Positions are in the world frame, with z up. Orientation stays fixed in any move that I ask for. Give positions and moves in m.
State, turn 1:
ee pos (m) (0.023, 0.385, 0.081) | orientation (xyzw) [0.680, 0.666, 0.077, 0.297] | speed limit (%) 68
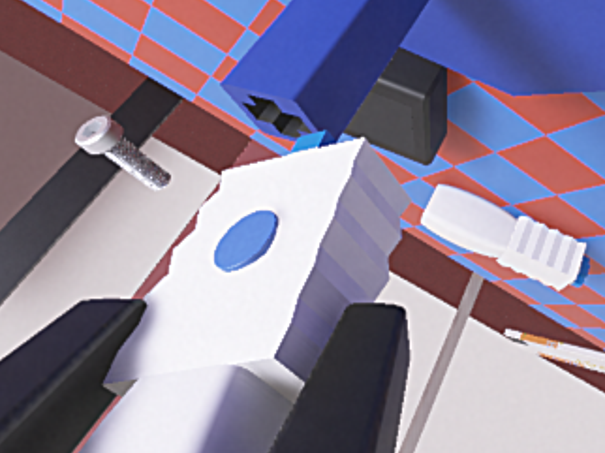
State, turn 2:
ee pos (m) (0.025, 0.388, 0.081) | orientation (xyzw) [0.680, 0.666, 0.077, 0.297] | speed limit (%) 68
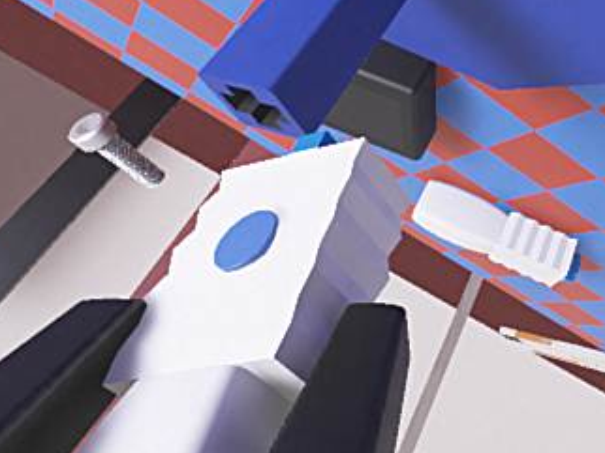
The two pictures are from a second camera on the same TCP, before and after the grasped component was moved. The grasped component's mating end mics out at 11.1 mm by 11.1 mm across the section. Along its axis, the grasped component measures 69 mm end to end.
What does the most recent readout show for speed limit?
68%

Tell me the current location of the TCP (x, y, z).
(0.025, 0.388, 0.081)

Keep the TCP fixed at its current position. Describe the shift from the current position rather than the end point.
(0.000, 0.000, 0.000)
